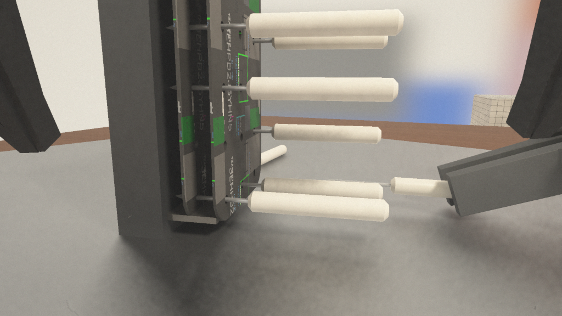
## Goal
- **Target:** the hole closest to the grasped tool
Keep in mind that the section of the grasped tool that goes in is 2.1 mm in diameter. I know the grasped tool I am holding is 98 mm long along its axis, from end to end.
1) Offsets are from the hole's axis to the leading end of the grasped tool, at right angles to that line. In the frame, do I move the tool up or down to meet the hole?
up
